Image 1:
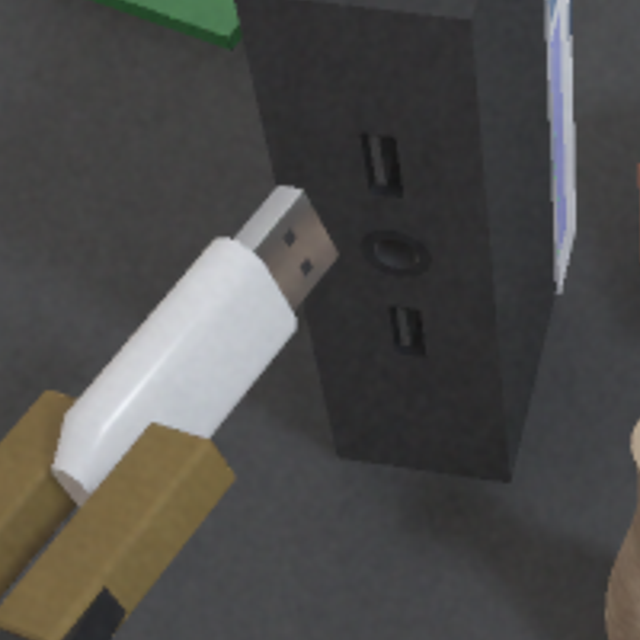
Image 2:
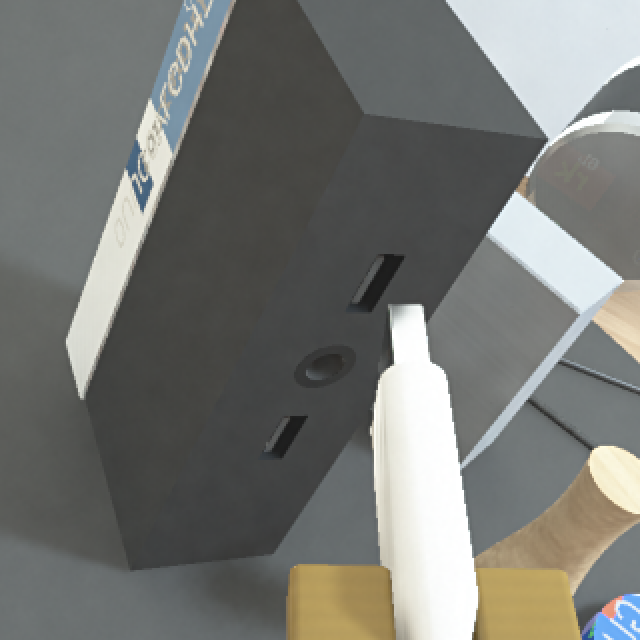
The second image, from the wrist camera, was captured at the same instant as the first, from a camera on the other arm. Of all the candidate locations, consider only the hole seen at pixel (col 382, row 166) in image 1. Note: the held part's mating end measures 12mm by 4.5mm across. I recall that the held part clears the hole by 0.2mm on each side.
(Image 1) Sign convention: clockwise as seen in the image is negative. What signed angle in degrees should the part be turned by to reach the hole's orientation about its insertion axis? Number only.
-19

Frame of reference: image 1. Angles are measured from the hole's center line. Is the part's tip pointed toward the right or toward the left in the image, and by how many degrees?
Toward the right, 18°

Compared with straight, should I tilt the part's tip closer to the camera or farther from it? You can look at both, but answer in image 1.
Farther from the camera.

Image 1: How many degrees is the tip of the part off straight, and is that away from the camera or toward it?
8°, toward the camera

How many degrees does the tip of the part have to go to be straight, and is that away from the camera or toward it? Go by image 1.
8°, away from the camera

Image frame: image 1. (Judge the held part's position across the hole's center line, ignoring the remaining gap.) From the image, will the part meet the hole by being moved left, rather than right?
No

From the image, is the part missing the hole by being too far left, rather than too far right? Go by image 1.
Yes

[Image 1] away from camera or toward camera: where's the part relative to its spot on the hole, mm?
toward camera, 3.5 mm

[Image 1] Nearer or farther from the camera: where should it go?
farther

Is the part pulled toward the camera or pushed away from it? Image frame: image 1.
pulled
